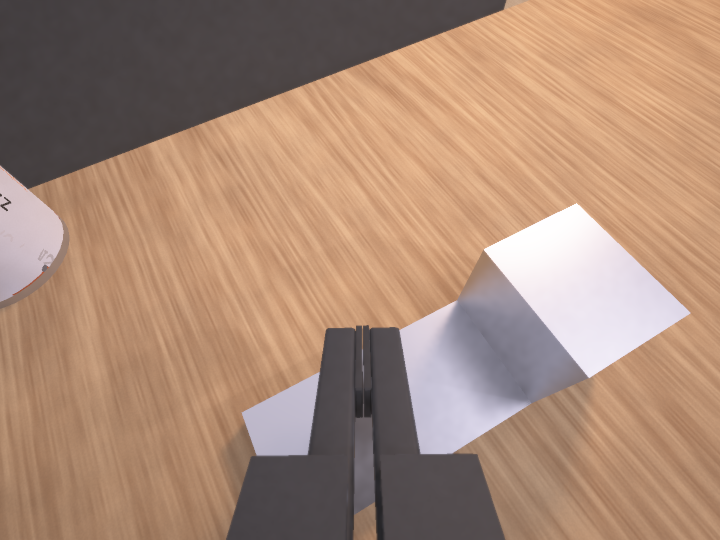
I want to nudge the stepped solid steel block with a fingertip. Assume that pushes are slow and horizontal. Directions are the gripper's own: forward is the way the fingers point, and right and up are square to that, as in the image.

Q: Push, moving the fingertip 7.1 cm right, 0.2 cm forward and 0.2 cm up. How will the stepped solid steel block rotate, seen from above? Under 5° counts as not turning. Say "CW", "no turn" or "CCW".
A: no turn

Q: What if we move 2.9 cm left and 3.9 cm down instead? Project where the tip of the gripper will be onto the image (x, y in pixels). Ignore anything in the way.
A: [292, 416]

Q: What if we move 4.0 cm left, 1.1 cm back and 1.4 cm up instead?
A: [239, 322]
